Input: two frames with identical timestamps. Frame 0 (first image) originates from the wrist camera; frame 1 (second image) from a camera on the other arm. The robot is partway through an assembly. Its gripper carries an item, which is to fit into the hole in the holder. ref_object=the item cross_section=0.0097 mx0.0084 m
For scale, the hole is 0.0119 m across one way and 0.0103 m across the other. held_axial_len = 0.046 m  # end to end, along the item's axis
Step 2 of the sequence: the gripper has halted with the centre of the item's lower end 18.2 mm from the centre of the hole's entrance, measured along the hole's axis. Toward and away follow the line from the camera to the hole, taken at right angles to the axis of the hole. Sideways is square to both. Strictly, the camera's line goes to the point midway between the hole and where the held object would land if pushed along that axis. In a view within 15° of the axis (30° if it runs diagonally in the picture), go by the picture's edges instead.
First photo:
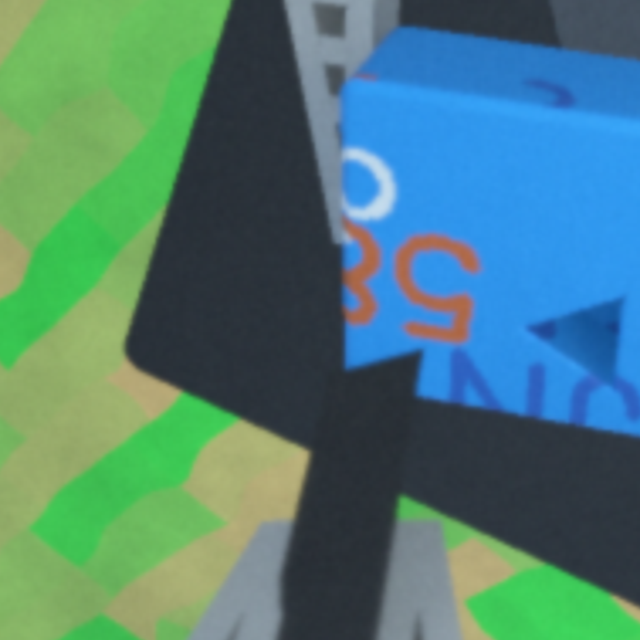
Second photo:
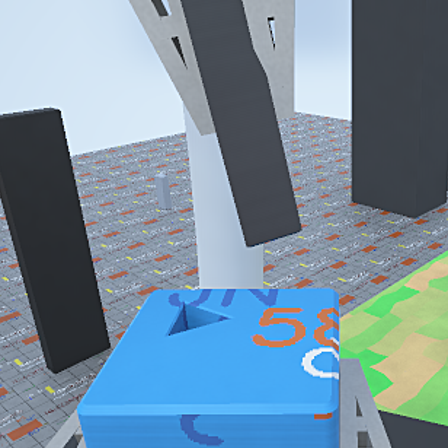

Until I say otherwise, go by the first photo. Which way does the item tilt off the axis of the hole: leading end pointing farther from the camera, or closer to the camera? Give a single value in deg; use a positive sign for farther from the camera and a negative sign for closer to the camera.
-1
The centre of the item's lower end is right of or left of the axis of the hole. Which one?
left
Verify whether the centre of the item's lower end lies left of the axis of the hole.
yes
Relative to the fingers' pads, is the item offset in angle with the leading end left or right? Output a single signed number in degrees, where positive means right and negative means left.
0
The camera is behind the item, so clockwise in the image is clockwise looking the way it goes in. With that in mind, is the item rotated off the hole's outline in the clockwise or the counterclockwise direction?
It's rotated off in the clockwise direction.
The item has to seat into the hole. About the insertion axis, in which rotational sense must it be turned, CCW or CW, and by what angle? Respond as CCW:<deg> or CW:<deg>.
CCW:7
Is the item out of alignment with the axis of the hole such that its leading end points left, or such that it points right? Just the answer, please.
left
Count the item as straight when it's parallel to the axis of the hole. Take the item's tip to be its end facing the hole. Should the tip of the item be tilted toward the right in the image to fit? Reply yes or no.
yes
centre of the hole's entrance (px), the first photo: (585, 340)
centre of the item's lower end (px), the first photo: (389, 379)
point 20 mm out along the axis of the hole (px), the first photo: (547, 458)
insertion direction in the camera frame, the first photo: [0.18, -0.50, 0.85]
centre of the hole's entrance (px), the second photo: (194, 317)
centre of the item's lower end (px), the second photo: (270, 236)
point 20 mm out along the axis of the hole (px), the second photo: (181, 217)
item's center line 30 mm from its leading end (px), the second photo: (223, 48)
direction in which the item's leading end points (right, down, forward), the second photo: [0.19, 0.92, 0.34]
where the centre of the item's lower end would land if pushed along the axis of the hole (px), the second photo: (276, 329)
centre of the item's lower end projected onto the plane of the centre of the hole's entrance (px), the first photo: (441, 280)
